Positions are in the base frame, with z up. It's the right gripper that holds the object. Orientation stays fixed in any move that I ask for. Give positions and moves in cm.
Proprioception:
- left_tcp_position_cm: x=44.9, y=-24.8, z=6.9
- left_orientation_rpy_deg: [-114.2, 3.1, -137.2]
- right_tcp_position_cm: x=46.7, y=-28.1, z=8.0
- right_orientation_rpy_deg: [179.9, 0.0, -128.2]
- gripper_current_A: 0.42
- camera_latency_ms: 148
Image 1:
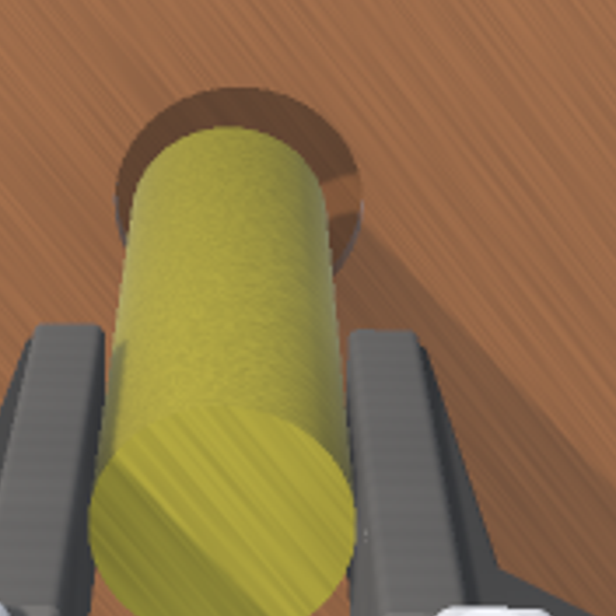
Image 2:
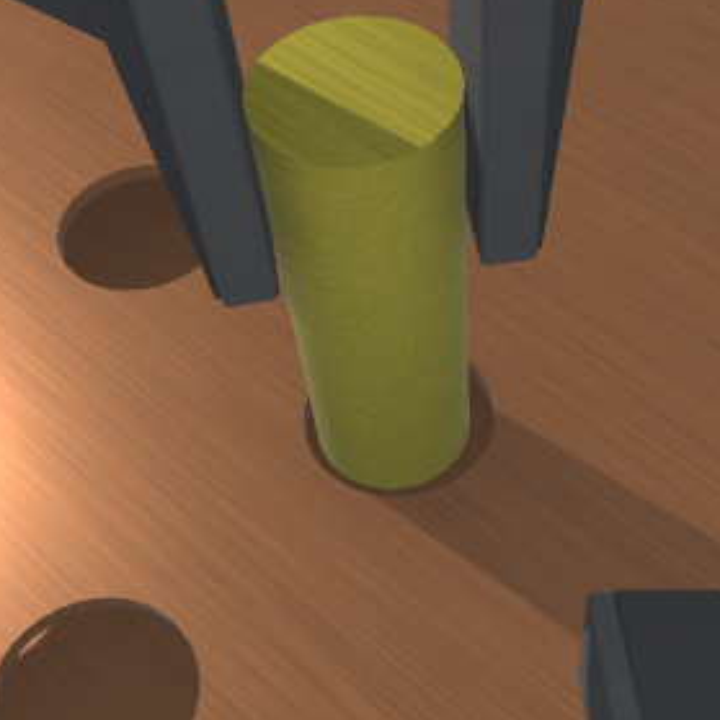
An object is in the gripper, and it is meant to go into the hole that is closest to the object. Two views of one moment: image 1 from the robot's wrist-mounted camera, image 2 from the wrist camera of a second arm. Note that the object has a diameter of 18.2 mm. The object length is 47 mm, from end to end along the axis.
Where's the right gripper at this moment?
x=46.7, y=-28.1, z=8.0
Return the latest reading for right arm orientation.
[179.9, 0.0, -128.2]
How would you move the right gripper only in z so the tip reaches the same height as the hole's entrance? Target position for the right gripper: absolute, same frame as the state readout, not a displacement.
x=46.7, y=-28.1, z=8.0
